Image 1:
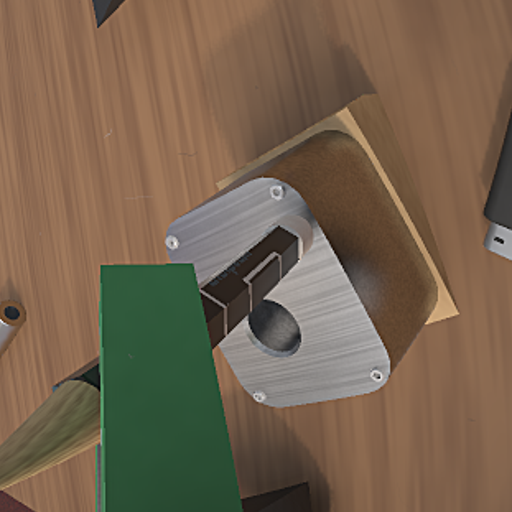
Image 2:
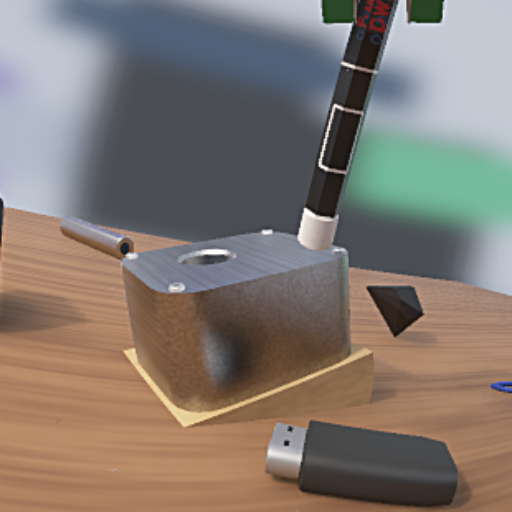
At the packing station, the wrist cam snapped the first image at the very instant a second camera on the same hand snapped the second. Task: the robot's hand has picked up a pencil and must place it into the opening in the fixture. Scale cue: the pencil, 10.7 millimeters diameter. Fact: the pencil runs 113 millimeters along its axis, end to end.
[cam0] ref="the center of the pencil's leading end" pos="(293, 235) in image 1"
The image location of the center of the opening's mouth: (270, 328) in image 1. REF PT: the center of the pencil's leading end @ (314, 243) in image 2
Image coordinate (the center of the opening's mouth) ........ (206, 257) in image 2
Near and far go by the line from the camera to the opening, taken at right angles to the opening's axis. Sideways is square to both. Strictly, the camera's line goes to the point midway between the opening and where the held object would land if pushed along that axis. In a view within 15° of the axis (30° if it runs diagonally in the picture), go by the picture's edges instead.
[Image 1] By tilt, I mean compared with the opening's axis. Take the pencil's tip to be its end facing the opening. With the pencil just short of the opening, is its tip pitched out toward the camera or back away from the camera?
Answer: Back away from the camera

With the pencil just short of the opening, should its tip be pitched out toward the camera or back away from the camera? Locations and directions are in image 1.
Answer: Out toward the camera

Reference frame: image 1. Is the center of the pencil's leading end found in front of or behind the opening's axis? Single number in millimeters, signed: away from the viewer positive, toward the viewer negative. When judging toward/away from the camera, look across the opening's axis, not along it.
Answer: -33.9

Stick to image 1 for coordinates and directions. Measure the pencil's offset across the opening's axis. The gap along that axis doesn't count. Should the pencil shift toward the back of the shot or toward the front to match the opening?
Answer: Toward the back

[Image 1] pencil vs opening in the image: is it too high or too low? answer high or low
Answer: high

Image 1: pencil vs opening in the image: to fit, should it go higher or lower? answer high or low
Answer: low
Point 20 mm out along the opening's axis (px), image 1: (228, 368)
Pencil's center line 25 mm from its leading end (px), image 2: (333, 167)
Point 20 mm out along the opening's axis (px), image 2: (202, 196)
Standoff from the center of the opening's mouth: 5.0 mm
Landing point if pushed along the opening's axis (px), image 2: (314, 259)
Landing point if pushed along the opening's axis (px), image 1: (303, 226)

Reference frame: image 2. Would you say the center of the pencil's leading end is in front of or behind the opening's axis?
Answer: In front
